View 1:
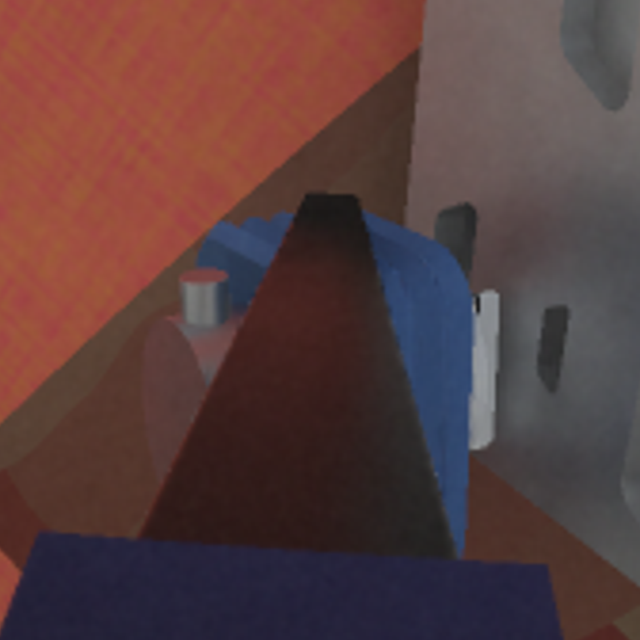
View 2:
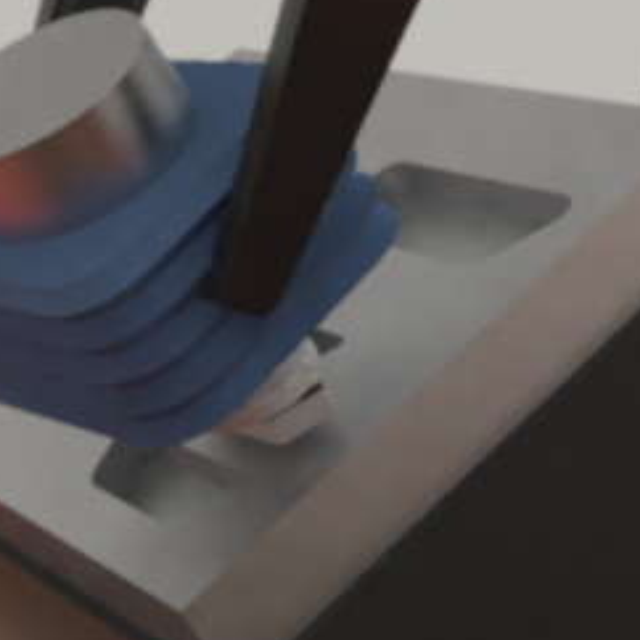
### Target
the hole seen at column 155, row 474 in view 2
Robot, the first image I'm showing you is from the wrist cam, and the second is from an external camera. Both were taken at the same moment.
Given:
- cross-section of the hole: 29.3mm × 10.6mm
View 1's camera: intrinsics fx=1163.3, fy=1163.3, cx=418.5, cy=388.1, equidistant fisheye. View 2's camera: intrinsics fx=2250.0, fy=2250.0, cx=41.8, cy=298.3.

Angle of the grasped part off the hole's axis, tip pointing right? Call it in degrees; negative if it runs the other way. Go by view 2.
0
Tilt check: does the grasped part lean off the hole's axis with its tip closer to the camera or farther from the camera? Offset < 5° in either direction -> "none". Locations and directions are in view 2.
none
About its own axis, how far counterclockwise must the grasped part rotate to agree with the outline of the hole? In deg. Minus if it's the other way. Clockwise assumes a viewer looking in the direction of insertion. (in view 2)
-6
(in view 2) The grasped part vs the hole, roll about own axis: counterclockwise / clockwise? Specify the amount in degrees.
Counterclockwise, 6°
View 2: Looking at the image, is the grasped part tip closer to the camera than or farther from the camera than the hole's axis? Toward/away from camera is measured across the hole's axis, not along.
Closer
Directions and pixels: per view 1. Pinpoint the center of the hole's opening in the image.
[449, 282]
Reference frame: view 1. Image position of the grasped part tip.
[482, 362]
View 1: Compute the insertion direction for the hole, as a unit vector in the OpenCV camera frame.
[0.82, -0.20, 0.54]
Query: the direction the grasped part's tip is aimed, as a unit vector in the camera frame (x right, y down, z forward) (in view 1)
[0.83, -0.21, 0.52]
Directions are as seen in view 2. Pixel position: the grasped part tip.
[256, 413]
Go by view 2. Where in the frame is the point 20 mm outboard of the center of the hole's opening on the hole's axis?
[70, 355]
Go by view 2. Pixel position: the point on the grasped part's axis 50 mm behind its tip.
[35, 94]
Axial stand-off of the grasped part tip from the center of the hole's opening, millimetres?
1.6 mm
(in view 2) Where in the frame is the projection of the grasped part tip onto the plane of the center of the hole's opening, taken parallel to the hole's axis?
[262, 423]
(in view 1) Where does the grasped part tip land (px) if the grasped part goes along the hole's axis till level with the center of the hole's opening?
[490, 360]
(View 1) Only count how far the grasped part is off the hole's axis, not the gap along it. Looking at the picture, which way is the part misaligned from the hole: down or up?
Down
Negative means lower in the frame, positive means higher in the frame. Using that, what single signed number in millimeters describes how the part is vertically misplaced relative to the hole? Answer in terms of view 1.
-13.7 mm
